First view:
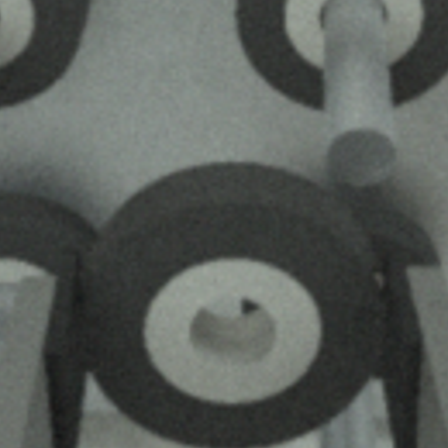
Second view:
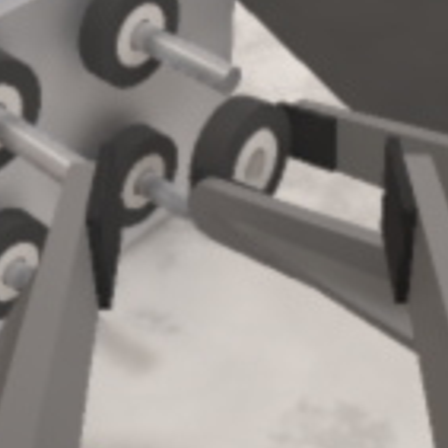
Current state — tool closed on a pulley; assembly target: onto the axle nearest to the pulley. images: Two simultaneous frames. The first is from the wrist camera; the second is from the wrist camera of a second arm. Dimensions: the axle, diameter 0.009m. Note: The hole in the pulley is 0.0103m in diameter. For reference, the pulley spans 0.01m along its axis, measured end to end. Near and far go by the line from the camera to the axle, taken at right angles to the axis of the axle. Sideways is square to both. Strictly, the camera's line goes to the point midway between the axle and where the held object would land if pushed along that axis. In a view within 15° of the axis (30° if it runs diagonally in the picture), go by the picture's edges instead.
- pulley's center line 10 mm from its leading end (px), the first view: (232, 332)
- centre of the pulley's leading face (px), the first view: (231, 283)
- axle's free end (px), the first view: (361, 157)

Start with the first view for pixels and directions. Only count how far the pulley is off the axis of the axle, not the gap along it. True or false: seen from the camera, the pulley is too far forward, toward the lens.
False

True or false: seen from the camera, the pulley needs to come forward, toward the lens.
True
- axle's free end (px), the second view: (232, 81)
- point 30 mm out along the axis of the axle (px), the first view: (370, 320)

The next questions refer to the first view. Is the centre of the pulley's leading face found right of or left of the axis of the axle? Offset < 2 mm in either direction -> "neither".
left

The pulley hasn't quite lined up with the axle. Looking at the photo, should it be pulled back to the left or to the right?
It should be pulled back to the right.
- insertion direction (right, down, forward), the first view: [0.05, -0.53, 0.85]
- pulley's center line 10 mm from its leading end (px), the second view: (255, 165)
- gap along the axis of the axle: 11.4 mm
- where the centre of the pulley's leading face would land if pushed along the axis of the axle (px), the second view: (195, 137)

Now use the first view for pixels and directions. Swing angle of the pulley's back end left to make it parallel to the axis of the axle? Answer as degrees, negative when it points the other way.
4

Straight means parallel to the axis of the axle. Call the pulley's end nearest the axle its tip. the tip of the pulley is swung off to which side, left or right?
left
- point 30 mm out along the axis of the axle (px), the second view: (316, 122)

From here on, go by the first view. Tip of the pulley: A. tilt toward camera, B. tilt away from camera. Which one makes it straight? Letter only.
A

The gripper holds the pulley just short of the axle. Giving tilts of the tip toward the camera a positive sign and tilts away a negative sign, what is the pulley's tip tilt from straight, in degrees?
-6°
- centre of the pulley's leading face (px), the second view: (225, 154)
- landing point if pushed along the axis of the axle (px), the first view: (236, 225)
